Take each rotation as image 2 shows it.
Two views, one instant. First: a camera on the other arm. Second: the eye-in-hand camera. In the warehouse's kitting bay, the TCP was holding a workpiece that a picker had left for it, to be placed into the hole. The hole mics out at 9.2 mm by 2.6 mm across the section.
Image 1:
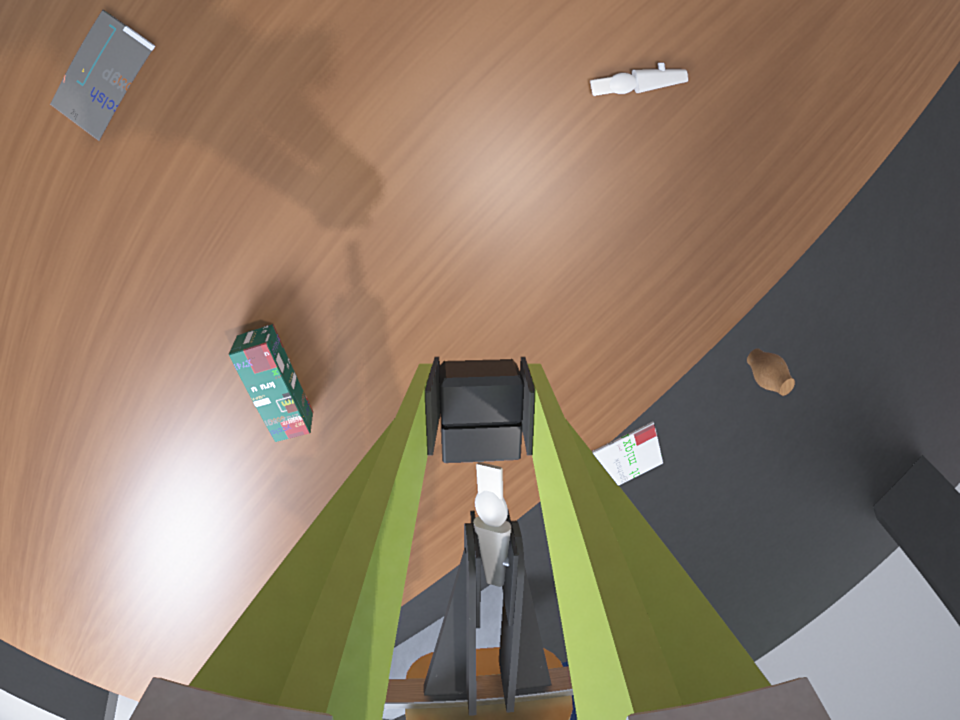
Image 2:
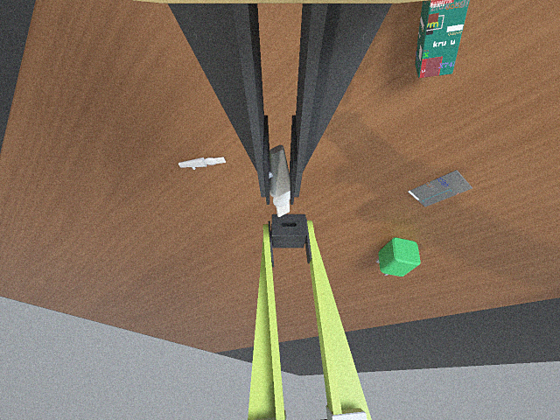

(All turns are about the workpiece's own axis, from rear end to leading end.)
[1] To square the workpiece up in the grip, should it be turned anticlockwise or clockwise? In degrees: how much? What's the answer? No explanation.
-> 29° clockwise
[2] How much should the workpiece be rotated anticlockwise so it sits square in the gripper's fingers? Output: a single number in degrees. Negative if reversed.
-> -29
